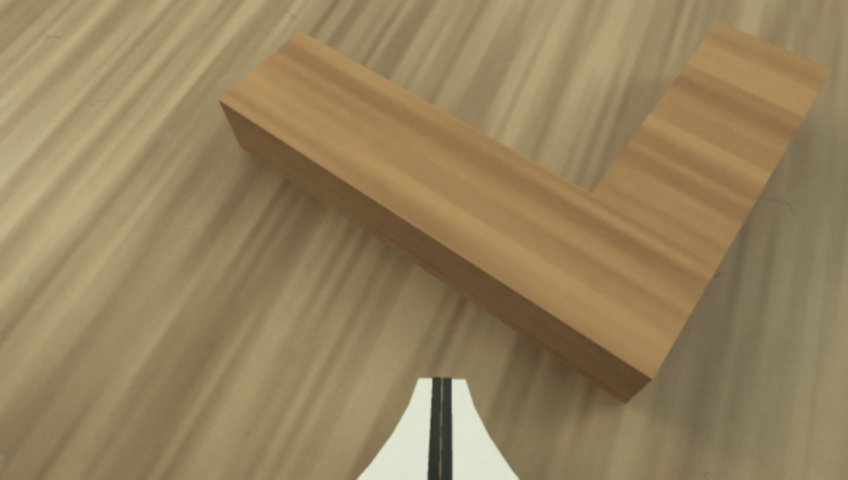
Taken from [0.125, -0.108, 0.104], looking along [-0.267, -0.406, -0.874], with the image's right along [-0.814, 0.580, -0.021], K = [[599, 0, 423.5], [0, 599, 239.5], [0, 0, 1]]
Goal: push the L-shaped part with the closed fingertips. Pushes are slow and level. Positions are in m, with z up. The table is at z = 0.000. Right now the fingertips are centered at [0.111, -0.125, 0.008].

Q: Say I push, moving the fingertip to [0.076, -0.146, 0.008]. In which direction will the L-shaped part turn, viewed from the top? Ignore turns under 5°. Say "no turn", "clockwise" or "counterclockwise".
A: no turn
